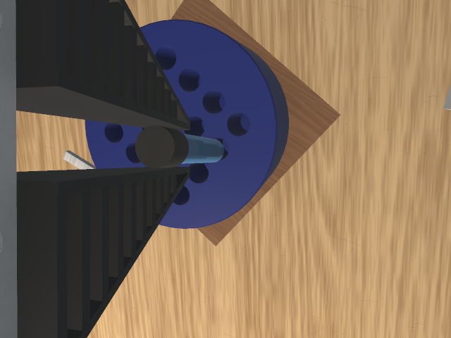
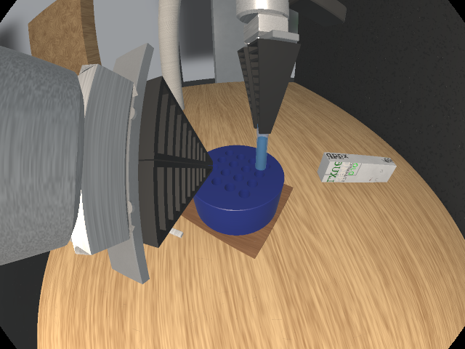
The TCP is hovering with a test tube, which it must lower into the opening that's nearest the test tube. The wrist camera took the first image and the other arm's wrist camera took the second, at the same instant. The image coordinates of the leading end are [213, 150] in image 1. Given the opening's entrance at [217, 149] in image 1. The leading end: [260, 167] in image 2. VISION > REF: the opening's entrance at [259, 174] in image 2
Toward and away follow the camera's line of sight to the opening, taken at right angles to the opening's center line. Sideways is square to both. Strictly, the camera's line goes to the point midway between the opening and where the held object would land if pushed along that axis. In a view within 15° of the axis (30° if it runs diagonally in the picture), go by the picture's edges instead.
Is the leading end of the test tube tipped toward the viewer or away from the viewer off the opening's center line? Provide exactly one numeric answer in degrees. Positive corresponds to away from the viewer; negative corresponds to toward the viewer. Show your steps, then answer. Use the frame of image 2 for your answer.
Leading end at [260, 167]
30 mm back along its center line: [261, 145]
If it were straight, that would be at [262, 147]
The difference has a component of 2.2 px away from the viewer
At about 0.47 px/mm, that's 2.2 / 0.47 = 4.7 mm
Its tail end leans asin(4.7 / 30) = 9° that way, so its leading end points toward the viewer
Answer: -9

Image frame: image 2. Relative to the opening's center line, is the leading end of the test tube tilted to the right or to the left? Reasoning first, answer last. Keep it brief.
Leading end at [260, 167]
30 mm back along its center line: [261, 145]
If it were straight, that would be at [262, 147]
The difference has a component of 0.8 px to the left
At about 0.87 px/mm, that's 0.8 / 0.87 = 0.9 mm
Its tail end leans asin(0.9 / 30) = 2° that way, so its leading end points to the right
Answer: Right

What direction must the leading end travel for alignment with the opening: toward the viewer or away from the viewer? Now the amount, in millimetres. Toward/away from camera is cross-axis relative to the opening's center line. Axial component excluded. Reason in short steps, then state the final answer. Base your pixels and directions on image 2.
Image 2: leading end at [260, 167], opening at [259, 174]
Image 1: leading end at [213, 150], opening at [217, 149]
Let g be the gap along the axis, d the offset away from image 2's camera, and s the offset to the right in image 2
s ≈ 0.5 mm
In image 2 it looks 7.7 mm out along the axis: 0.75 g + 0.67 d = 7.7
In image 1 it looks 2.6 mm out along the axis: 0.33 g - 0.64 d - 0.69 s = 2.6
Solving: g = 9.8 mm, d = 0.5 mm
Answer: Toward, 0.5 mm
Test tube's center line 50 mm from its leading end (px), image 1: [177, 148]
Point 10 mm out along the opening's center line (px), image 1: [212, 151]
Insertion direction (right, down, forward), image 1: [0.27, -0.18, 0.95]
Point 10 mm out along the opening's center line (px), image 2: [260, 168]
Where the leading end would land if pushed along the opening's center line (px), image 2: [259, 173]
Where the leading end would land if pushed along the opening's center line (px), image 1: [218, 148]
